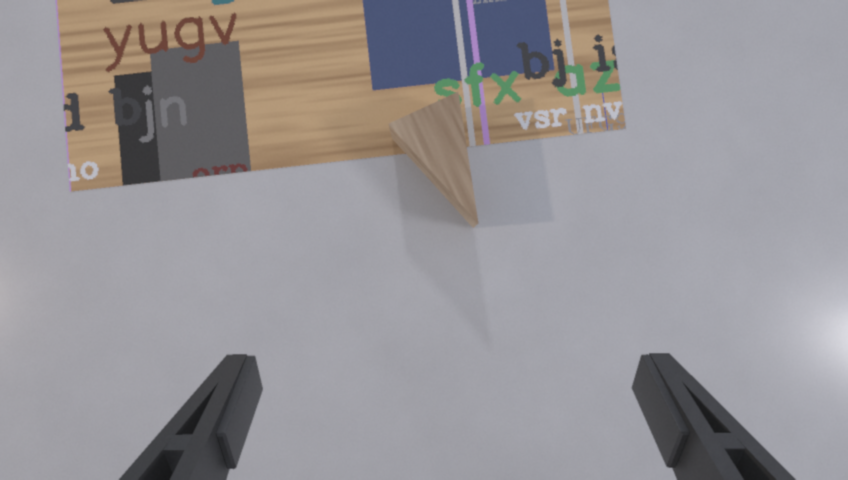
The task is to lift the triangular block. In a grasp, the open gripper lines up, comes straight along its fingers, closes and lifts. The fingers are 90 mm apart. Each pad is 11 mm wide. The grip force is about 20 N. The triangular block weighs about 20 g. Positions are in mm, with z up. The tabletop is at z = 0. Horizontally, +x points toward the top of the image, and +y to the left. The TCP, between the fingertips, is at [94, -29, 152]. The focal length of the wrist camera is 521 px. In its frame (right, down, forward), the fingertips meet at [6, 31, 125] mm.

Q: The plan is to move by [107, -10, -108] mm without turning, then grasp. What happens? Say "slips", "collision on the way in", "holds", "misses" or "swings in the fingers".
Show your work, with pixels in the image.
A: Open fingertips: [359, 90] and [556, 89]
Their height above the table: 44 mm
Way in: clear.
Between the pads: nothing. They close 16 mm short of it.
Answer: misses
